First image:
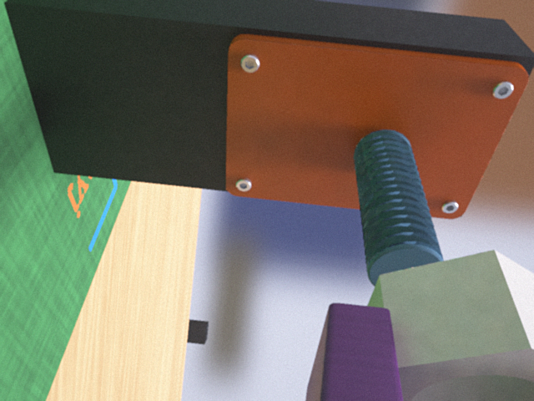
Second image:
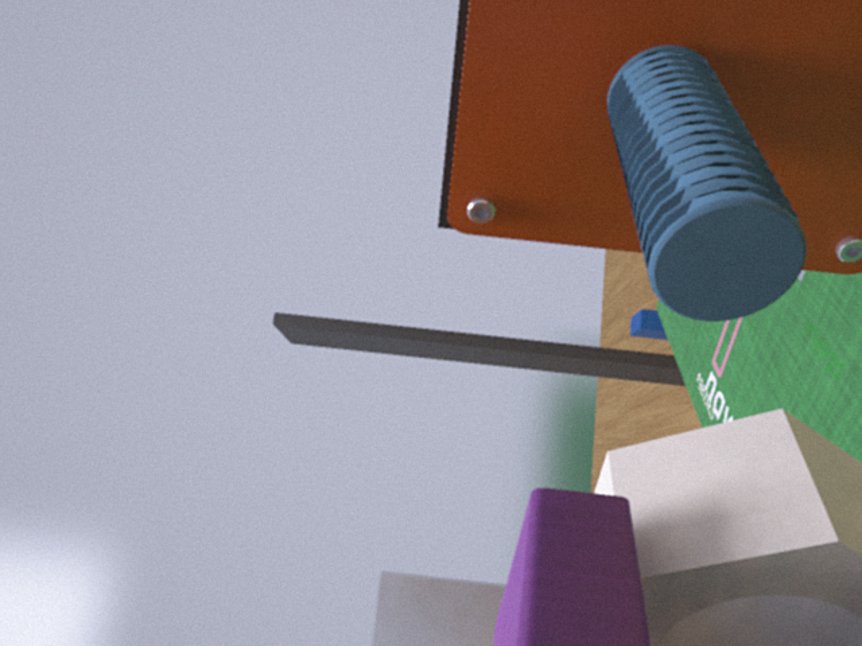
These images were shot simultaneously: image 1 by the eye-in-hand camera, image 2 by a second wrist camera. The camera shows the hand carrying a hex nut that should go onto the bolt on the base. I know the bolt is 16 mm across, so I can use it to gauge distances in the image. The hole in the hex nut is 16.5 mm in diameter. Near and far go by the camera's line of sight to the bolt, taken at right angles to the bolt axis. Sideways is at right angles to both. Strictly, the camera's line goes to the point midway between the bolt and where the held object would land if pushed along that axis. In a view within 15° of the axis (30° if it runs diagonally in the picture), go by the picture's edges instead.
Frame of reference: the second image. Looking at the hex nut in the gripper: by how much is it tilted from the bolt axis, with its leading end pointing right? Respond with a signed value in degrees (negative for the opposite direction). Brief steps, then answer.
Leading end at (724, 520)
10 mm back along its center line: (751, 615)
If it were straight, that would be at (751, 619)
The difference has a component of 1.8 px right
At about 12.48 px/mm, that's 1.8 / 12.48 = 0.1 mm
Its tail end leans asin(0.1 / 10) = 1° that way, so its leading end points left
Final answer: -1
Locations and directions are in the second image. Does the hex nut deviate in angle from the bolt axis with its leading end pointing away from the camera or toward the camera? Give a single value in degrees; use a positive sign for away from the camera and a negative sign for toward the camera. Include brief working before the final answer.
If it were straight, the hex nut would be seen about 56° from end-on
It's seen about 52° from end-on
Its tail end leans 56 - 52 = 4° toward the camera, so its leading end points away from the camera
Final answer: 4
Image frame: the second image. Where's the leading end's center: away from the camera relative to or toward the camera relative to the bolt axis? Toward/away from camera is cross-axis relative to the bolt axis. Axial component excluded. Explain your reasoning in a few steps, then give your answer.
The second image: leading end at (724, 520), bolt at (727, 266)
The first image: leading end at (452, 311), bolt at (405, 273)
Let g be the gap along the axis, d the offset away from the second image's camera, and s the offset to the right in the second image
s ≈ -7.5 mm
In the second image it looks 22.5 mm out along the axis: 0.62 g + 0.78 d + 0.06 s = 22.5
In the first image it looks 6.4 mm out along the axis: 0.77 g - 0.63 d + 0.09 s = 6.4
Solving: g = 20.2 mm, d = 13.4 mm
Final answer: away
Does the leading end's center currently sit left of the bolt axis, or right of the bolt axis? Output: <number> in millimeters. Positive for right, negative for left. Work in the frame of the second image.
-7.5
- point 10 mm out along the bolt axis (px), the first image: (413, 314)
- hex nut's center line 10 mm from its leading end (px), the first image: (469, 376)
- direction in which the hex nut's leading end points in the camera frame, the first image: [0.06, -0.70, 0.71]
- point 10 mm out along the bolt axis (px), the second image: (752, 330)
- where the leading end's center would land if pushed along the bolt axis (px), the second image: (685, 373)
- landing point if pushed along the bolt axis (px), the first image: (427, 219)
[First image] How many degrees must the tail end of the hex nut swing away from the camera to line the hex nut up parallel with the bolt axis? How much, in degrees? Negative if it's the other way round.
-4
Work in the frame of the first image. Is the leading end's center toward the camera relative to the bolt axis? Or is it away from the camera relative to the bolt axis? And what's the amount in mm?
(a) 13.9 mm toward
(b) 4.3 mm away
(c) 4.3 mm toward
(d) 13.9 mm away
a
